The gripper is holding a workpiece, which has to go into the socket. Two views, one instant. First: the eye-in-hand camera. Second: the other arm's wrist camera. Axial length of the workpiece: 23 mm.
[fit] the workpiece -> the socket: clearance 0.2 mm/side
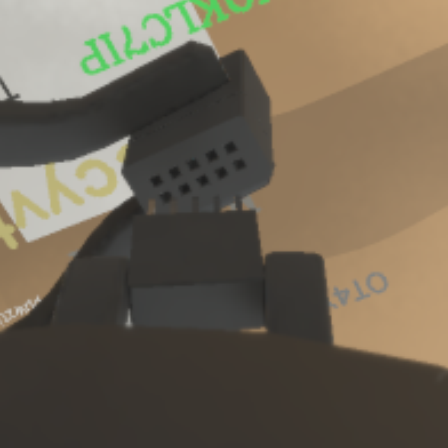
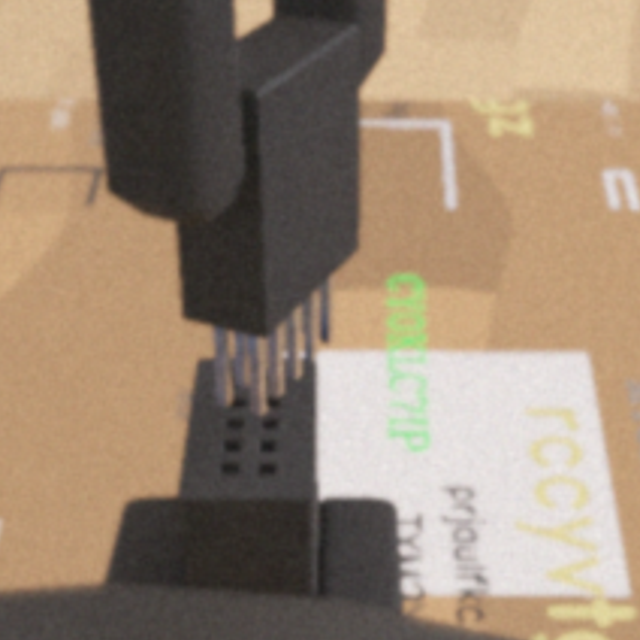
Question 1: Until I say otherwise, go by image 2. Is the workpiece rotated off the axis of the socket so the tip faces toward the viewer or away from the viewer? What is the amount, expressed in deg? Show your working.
If it were straight, the workpiece would be seen about 56° from end-on
It's seen about 59° from end-on
Its rear end leans 59 - 56 = 3° away from the viewer, so its tip points toward the viewer
Answer: 3° toward
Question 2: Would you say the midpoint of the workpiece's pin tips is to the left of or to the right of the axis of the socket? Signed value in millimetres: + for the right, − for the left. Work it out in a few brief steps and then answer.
Tip at (277, 371), socket at (251, 423)
Gap along the axis ≈ 5.2 mm
Pushed straight in, it lands at (279, 432)
Its miss has a component of 27.4 px to the right
Scale that way ≈ 14.09 px/mm
Offset = 27.4 / 14.09 = 1.9 mm
Answer: 1.9
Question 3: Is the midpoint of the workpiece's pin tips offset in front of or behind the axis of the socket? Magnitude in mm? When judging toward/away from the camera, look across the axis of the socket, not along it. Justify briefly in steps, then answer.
Image 2: tip at (277, 371), socket at (251, 423)
Image 1: tip at (195, 209), socket at (197, 172)
Let g be the gap along the axis, d the offset away from image 2's camera, and s the offset to the right in image 2
s ≈ 1.9 mm
In image 2 it looks 3.5 mm out along the axis: 0.8 g + 0.59 d - 0.01 s = 3.5
In image 1 it looks 4.4 mm out along the axis: 0.44 g - 0.53 d + 0.72 s = 4.4
Solving: g = 5.3 mm, d = -1.3 mm
Answer: 1.3 mm in front
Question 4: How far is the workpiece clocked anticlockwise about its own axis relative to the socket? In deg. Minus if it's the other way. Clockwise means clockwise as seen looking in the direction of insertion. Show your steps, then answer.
Across its tip, its midline runs from (256, 365) to (298, 376)
Matched to the socket, that would run from (253, 371) to (301, 371)
So it's rolled about 25° clockwise
Answer: -25
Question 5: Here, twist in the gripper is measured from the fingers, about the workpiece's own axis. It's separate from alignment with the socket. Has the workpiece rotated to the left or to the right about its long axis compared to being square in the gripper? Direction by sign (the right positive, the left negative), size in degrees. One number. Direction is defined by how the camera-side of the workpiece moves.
0
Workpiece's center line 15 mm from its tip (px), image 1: (197, 271)
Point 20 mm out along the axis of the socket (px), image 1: (190, 255)
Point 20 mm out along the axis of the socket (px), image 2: (239, 168)
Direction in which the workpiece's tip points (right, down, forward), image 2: [0.00, 0.85, 0.53]
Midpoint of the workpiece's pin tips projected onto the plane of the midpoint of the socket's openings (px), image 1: (197, 189)
